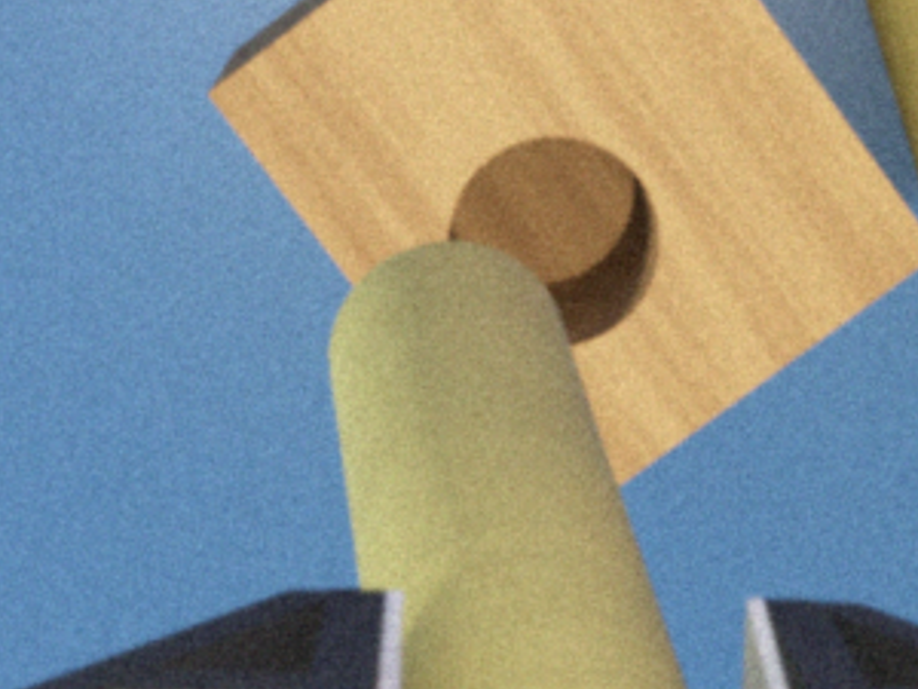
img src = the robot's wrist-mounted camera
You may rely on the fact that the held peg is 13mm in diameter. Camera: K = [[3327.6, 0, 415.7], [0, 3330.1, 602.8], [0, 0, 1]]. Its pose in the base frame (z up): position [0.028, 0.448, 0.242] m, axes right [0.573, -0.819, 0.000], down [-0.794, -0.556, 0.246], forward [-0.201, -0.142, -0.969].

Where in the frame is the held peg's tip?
[447, 354]
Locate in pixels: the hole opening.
[554, 242]
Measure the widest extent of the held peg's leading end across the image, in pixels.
237 px
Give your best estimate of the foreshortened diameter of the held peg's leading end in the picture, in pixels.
222 px
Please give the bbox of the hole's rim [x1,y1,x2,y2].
[448, 136, 659, 347]
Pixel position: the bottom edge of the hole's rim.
[552, 347]
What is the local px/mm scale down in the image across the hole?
15.7
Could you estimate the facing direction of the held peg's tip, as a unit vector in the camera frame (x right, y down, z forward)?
[-0.07, -0.40, 0.91]
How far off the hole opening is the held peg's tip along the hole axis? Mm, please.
Can't tell exactly when looking along the axis: roughly 16 to 39 mm. A side view would settle it.
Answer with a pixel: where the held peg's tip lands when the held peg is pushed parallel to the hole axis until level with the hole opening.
[443, 272]
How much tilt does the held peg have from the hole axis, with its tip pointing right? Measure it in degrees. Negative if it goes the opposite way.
-4
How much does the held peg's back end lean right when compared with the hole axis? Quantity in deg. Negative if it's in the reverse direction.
4
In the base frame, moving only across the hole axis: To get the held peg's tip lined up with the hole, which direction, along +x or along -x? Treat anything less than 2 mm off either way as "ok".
+x
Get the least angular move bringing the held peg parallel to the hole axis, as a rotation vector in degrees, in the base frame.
[-9, 5, 0]
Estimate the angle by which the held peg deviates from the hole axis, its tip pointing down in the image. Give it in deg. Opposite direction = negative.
-10
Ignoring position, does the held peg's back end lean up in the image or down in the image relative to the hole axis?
Down
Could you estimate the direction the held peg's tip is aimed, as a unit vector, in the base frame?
[0.10, 0.15, -0.98]
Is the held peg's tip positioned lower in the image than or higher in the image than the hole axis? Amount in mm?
Lower, 2 mm
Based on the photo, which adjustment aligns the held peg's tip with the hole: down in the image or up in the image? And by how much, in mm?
Up, 2 mm
